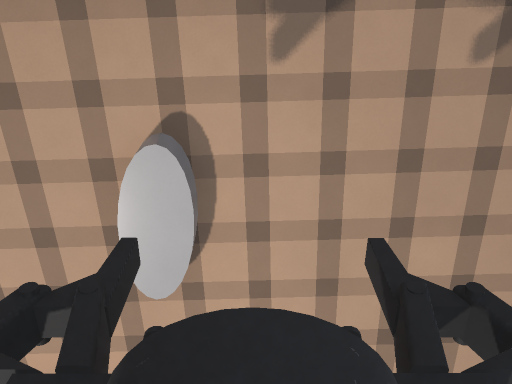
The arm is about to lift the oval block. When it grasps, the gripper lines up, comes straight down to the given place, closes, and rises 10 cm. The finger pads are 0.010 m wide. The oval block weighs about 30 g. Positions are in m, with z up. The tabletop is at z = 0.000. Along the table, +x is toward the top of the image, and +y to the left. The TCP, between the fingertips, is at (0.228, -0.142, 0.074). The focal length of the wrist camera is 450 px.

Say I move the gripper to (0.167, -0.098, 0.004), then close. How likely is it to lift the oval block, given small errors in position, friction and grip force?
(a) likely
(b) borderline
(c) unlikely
b

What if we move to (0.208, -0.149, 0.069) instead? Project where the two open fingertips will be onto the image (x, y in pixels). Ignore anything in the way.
(167, 291) and (375, 291)

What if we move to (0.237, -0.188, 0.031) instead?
(278, 171) and (460, 171)

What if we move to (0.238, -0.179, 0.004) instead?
(253, 145) and (414, 146)

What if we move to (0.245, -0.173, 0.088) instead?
(233, 225) and (497, 226)

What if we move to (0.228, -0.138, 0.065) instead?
(131, 237) and (346, 238)

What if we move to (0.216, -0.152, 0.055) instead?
(182, 250) and (377, 250)
